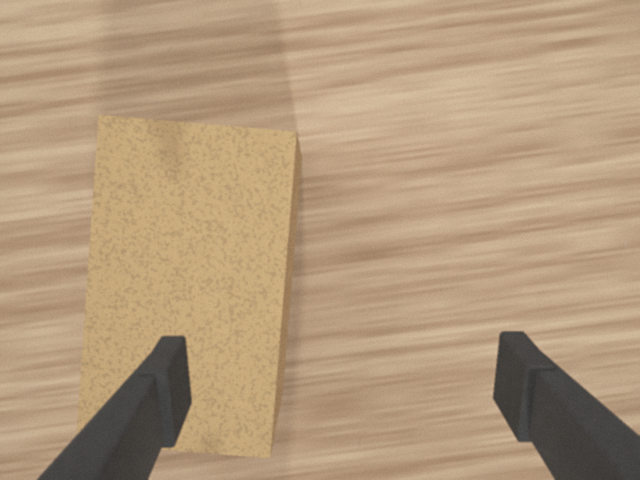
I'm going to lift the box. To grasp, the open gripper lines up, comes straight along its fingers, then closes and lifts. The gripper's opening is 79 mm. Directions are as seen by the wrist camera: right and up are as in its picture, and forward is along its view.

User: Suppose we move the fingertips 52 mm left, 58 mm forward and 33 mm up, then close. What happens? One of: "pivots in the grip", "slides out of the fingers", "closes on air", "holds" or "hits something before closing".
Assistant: holds

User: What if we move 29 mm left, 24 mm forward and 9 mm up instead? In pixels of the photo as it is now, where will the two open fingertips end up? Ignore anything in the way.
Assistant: (116, 320) and (373, 316)

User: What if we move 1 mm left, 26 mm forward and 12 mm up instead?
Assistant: (207, 308) and (460, 305)
